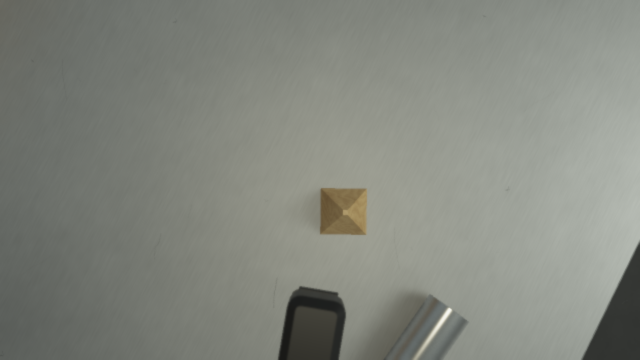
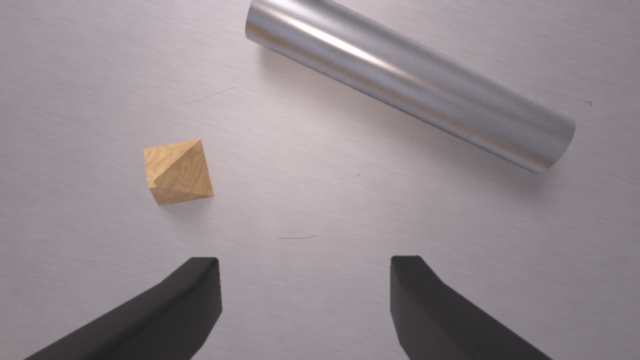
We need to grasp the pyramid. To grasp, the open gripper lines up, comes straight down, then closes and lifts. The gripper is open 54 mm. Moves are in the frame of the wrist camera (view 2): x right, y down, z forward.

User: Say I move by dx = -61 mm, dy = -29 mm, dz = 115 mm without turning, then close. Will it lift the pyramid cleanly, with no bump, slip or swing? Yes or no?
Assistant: No
